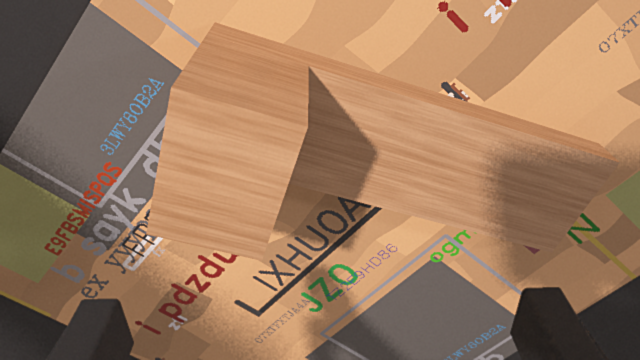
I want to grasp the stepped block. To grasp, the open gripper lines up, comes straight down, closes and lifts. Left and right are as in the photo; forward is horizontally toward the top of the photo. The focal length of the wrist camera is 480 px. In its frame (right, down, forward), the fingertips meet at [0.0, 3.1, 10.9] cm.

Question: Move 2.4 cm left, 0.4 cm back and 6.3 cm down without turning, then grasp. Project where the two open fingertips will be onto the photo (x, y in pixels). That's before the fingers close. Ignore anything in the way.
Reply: [120, 185] and [377, 179]

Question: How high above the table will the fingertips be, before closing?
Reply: 3.2 cm

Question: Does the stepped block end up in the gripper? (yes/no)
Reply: yes

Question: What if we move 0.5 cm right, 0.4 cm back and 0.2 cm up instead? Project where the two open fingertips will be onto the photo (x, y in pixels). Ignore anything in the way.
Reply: [149, 341] and [534, 331]

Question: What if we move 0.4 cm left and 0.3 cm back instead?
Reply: [115, 331] and [496, 321]

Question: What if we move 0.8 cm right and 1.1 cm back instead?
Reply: [168, 353] and [537, 343]
